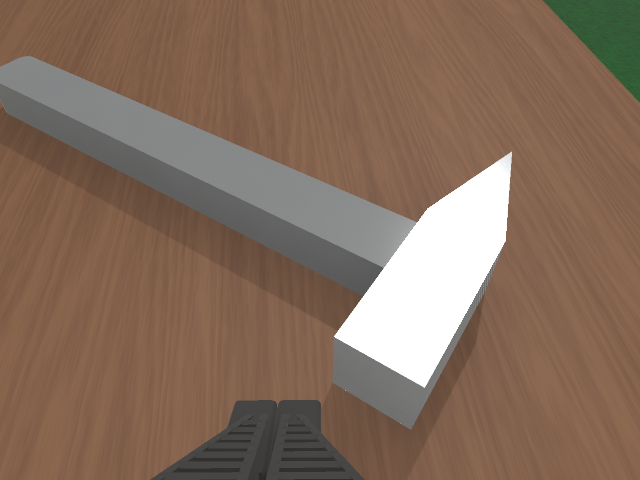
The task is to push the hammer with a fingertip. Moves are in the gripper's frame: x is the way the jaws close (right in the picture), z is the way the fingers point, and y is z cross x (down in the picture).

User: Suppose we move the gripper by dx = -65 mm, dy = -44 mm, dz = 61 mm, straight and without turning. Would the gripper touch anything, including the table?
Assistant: No
